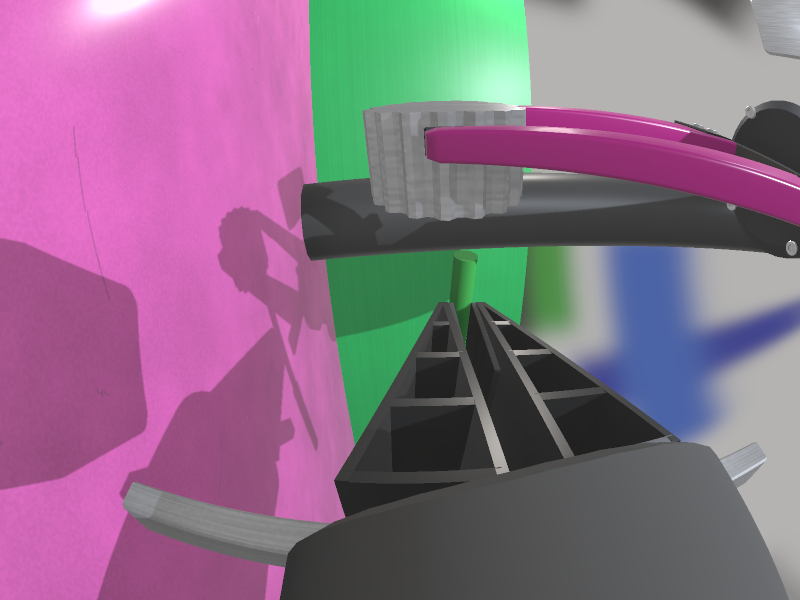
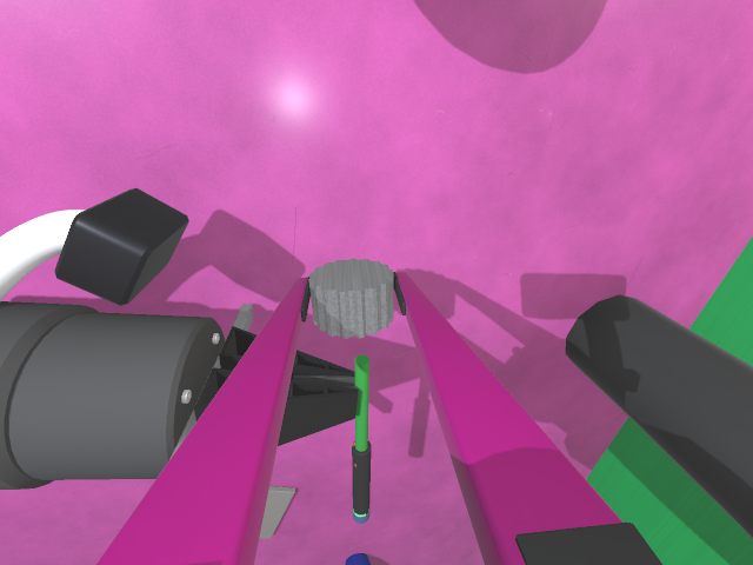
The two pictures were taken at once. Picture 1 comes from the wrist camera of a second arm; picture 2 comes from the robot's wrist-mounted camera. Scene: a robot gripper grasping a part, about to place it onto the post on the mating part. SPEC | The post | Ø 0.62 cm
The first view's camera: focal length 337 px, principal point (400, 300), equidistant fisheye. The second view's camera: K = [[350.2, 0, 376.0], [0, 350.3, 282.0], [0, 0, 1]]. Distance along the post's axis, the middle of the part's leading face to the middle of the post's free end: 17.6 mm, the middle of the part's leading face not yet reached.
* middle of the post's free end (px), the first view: (465, 255)
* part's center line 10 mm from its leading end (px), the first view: (445, 147)
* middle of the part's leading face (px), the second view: (354, 316)
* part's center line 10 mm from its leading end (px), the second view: (352, 294)
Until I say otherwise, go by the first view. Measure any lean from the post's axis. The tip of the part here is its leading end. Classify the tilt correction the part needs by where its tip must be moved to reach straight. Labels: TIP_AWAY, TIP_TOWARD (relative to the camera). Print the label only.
TIP_TOWARD
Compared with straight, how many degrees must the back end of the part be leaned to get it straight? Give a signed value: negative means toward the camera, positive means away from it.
+3.1°
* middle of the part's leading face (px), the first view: (446, 191)
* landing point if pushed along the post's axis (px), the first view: (442, 261)
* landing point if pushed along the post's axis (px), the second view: (354, 349)
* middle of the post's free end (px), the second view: (362, 359)
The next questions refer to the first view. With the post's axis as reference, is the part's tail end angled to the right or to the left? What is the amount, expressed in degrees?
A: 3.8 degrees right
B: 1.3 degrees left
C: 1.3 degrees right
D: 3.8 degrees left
D
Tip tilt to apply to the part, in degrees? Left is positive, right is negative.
+3.8°
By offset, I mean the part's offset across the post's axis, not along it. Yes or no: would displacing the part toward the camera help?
No
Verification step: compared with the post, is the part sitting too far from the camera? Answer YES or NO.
NO
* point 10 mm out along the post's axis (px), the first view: (469, 218)
